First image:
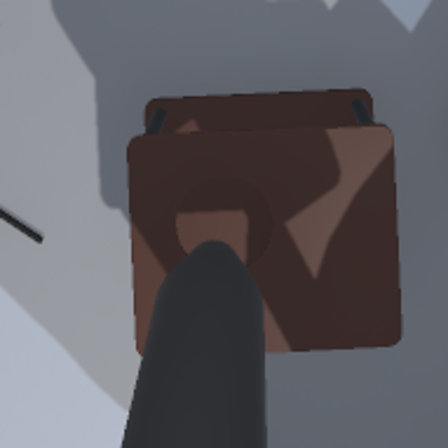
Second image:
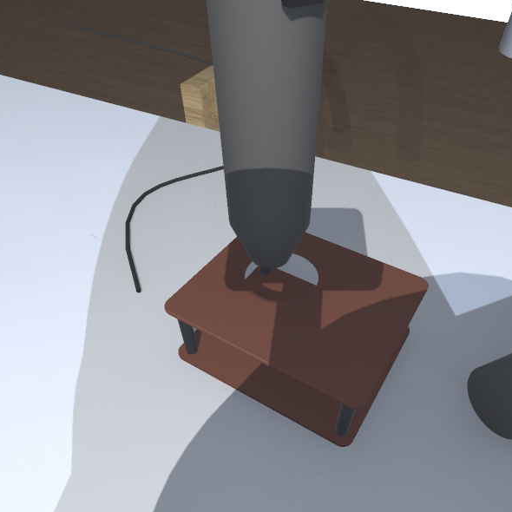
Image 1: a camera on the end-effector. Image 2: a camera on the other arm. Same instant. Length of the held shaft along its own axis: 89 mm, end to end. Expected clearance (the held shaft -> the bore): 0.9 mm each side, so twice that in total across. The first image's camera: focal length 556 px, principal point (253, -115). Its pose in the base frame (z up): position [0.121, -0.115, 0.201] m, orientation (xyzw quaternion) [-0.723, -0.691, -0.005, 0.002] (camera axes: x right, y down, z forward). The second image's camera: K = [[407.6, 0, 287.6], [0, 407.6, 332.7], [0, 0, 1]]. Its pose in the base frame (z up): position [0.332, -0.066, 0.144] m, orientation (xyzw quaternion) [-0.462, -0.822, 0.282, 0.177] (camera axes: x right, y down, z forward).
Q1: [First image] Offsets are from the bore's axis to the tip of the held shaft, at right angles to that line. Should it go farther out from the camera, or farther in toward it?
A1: Farther in toward the camera, 4.6 mm.
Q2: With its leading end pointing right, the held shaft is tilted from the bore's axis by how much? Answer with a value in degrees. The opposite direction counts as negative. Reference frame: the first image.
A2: 1
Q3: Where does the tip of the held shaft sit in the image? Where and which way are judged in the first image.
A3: (213, 265)
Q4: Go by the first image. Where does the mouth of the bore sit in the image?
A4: (224, 226)
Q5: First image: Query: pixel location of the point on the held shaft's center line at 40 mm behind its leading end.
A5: (200, 392)
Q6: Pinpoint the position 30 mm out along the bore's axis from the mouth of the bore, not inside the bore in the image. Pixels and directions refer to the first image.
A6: (219, 300)
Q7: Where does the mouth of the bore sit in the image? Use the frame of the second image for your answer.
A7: (281, 273)
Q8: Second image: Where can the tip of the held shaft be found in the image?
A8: (270, 255)
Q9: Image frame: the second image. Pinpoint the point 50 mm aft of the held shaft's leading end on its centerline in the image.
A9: (268, 118)
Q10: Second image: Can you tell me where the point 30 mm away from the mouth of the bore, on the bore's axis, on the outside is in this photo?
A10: (283, 208)
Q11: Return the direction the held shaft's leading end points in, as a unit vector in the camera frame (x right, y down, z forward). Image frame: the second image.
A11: [-0.03, 0.63, 0.77]
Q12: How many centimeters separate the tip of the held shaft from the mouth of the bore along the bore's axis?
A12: 1.09 cm
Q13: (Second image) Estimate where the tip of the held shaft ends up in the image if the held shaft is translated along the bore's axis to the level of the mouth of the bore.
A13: (270, 276)
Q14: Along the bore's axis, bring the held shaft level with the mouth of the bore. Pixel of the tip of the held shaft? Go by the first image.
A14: (216, 240)
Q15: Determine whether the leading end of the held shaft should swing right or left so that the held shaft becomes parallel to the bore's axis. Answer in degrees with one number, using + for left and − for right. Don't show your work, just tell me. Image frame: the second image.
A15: 0
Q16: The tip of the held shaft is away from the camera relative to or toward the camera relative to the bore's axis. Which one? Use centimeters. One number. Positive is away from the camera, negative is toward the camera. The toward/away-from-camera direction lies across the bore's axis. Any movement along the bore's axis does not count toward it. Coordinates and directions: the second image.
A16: -0.22
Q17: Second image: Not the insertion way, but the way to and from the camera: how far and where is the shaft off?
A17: 2.2 mm too close to the camera
